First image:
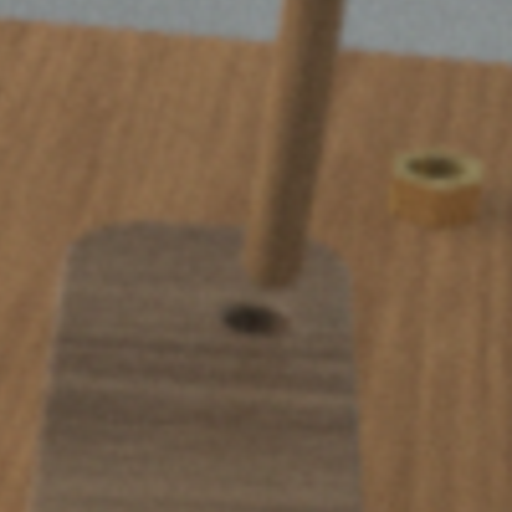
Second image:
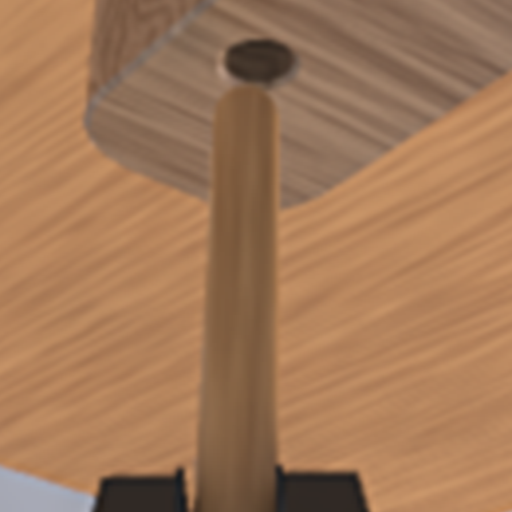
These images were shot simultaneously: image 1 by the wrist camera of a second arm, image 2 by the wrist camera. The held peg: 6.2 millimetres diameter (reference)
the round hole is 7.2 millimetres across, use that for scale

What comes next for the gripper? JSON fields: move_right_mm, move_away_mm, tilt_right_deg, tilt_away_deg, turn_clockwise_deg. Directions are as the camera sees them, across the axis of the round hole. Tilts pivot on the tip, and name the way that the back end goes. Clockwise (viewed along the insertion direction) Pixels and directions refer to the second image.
{"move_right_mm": 1.2, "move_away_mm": 0.0, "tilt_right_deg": 2, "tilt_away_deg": 4, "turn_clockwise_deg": 0}
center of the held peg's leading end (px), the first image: (269, 286)
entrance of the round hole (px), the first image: (258, 317)
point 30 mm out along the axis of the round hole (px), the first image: (277, 45)
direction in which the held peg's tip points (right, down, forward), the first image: [-0.12, 0.86, 0.50]
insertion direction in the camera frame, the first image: [-0.05, 0.88, 0.47]
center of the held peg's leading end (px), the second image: (246, 93)
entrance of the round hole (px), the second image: (258, 65)
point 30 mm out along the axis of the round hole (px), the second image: (267, 357)
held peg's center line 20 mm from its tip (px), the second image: (242, 273)
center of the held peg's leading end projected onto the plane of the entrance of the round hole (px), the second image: (246, 66)
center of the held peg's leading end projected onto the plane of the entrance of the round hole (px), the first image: (267, 315)
